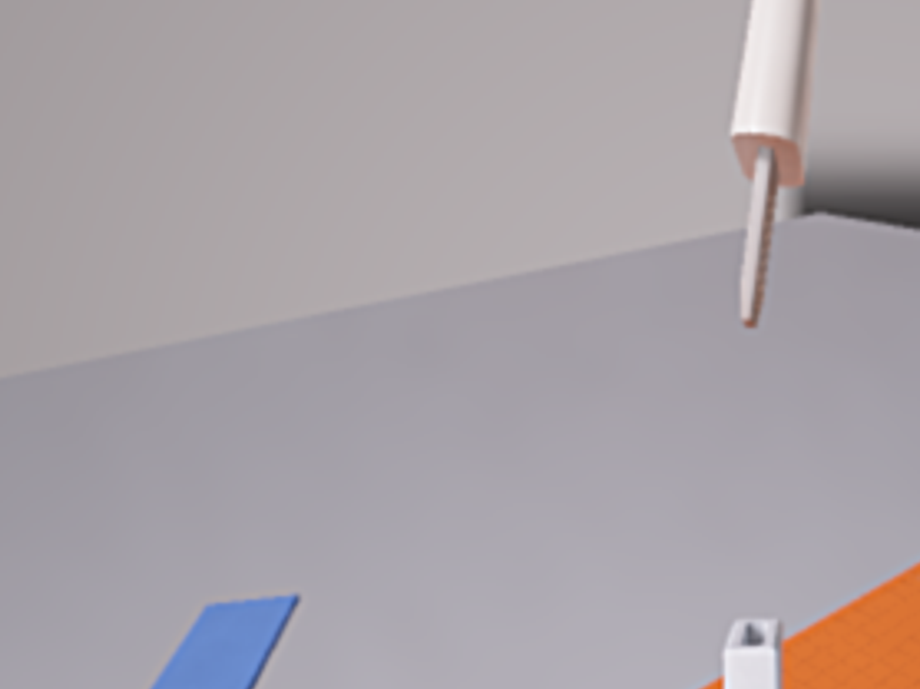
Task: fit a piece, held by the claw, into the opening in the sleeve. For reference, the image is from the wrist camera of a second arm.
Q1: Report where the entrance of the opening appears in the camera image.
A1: (754, 633)

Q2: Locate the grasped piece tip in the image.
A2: (748, 324)

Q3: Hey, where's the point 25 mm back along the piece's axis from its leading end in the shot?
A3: (786, 29)

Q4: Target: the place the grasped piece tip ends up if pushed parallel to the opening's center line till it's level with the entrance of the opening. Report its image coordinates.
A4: (755, 629)

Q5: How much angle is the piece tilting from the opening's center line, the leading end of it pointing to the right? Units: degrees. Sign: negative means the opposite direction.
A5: -8.5

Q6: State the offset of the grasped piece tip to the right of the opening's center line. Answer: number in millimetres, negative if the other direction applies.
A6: 0

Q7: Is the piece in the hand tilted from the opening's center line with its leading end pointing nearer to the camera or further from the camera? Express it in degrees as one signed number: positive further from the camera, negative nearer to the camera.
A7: -2.5

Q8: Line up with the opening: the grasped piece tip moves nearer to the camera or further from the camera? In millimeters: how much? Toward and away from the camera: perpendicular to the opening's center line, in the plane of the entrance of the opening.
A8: nearer, 1 mm
